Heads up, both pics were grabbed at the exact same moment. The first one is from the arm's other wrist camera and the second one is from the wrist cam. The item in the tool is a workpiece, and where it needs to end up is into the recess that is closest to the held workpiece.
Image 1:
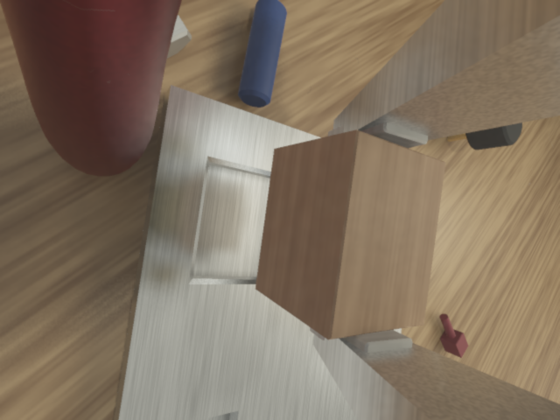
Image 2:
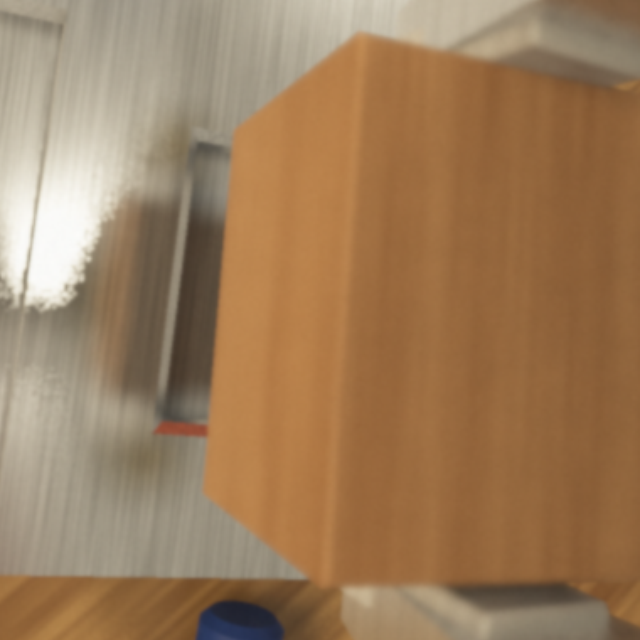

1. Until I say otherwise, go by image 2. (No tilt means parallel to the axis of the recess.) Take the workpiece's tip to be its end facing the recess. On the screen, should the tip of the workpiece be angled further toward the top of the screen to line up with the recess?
Yes
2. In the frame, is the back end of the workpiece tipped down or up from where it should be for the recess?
up
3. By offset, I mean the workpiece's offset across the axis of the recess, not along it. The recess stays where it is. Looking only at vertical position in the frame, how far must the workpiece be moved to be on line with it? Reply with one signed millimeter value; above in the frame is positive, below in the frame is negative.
+4 mm
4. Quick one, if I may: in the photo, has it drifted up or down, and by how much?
Down, 4 mm
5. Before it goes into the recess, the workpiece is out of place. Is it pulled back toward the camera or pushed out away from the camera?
Pulled back
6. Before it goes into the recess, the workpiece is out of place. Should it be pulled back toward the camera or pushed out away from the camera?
Pushed out
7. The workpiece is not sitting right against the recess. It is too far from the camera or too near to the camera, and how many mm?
Too near to the camera, by 6 mm.
